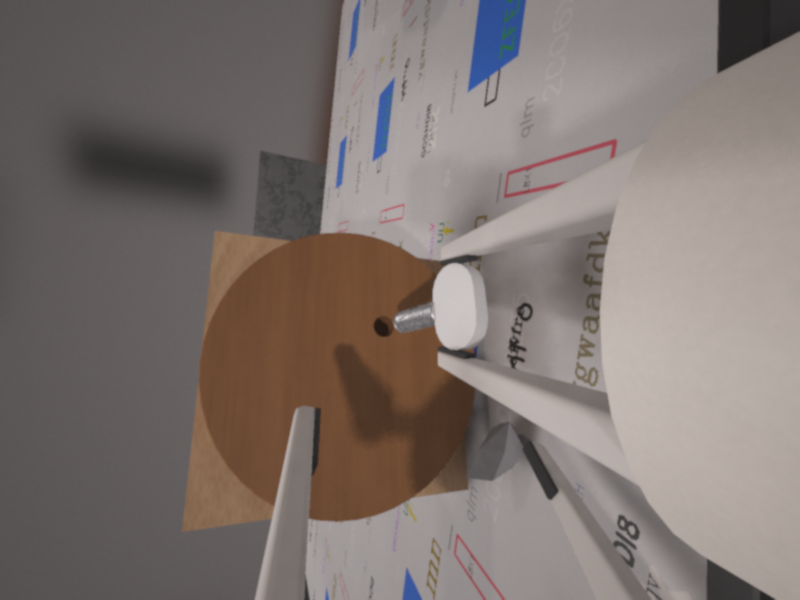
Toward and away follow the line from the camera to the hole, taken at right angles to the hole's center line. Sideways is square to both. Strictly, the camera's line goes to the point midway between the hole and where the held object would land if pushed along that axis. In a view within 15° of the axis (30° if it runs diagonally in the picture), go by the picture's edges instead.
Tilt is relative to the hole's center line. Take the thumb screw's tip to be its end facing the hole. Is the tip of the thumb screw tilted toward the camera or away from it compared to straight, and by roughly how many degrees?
Toward the camera, 9°

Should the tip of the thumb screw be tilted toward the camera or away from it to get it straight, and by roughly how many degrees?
Away from the camera, 9°

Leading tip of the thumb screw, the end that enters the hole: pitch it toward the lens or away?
Away

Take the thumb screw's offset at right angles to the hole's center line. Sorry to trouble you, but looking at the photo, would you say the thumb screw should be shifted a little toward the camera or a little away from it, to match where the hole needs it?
toward

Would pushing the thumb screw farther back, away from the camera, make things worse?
Yes

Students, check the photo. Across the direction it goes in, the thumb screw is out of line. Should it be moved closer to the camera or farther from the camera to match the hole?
Closer

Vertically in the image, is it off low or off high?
Low

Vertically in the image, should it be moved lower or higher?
Higher

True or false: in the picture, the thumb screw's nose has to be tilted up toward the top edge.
False

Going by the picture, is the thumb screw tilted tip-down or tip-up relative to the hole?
tip-up
